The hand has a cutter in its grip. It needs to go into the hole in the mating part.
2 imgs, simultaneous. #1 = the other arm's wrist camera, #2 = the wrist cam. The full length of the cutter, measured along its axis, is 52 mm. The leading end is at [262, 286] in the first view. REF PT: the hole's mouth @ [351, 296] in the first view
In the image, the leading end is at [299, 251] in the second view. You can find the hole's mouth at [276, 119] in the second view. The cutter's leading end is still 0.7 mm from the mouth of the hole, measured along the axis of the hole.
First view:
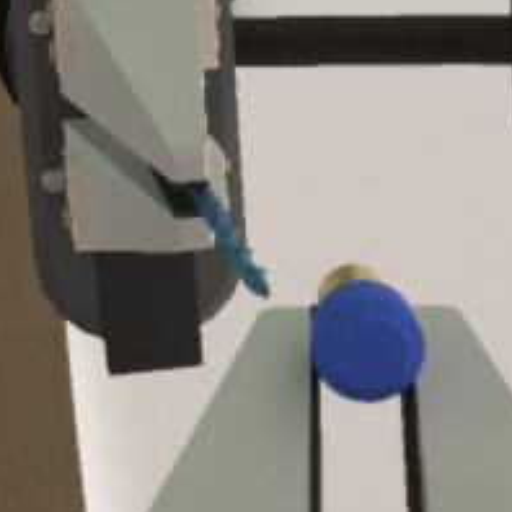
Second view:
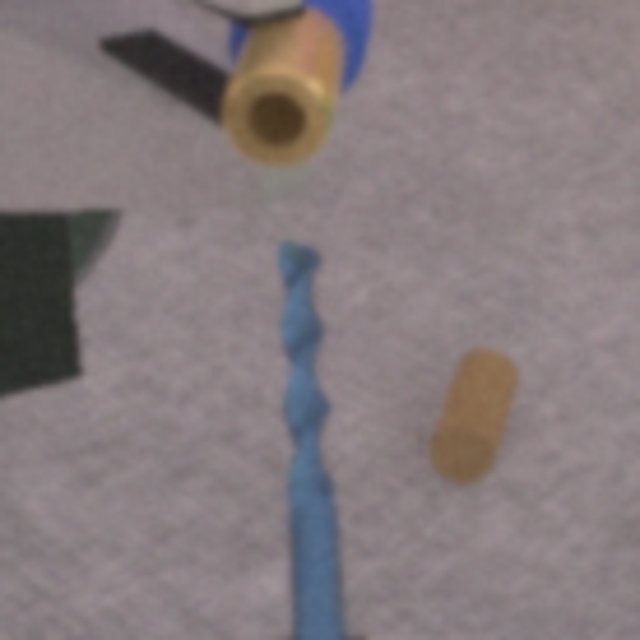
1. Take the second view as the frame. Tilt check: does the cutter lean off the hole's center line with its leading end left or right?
left
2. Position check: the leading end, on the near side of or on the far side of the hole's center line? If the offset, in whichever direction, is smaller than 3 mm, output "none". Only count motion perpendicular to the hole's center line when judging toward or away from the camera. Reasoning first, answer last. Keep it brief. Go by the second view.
The second view: leading end at [299, 251], hole at [276, 119]
The first view: leading end at [262, 286], hole at [351, 296]
Let g be the gap along the axis, d the offset away from the second view's camera, and s the offset to the right in the second view
s ≈ 4.1 mm
In the second view it looks 9.2 mm out along the axis: 0.4 g + 0.92 d - 0.03 s = 9.2
In the first view it looks -9.8 mm across the axis (right is positive): -1.0 d + 0.02 s = -9.8
Solving: g = 0.6 mm, d = 9.9 mm
=> far side
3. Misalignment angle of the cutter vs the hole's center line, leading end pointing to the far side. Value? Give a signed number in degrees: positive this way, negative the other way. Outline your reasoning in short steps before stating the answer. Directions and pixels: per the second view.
Leading end at [299, 251]
30 mm back along its center line: [314, 528]
If it were straight, that would be at [254, 455]
The difference has a component of 64.4 px to the far side
At about 12.82 px/mm, that's 64.4 / 12.82 = 5.0 mm
Its back end leans asin(5.0 / 30) = 10° that way, so its leading end points to the near side
=> -10
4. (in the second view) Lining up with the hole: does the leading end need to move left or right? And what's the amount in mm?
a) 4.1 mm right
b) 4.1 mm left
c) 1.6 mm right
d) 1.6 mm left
b
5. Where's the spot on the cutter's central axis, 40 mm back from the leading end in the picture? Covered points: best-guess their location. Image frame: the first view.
[205, 199]
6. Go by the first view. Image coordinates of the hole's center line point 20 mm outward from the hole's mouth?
[340, 262]
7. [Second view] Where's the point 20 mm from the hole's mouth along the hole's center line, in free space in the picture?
[244, 235]
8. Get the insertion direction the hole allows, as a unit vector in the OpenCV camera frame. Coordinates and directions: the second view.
[0.09, -0.26, 0.96]
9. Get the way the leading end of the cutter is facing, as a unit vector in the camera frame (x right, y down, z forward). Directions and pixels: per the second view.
[-0.03, -0.45, 0.89]
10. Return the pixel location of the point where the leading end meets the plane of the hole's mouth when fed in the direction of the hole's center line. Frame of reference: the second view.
[300, 247]
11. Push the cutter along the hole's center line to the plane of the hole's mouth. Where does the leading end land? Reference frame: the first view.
[262, 288]
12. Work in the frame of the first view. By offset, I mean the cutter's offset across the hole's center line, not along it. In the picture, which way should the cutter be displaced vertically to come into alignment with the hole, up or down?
Down
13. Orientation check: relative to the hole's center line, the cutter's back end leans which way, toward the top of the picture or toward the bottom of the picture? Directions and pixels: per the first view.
up
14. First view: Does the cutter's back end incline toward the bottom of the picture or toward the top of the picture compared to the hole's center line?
up
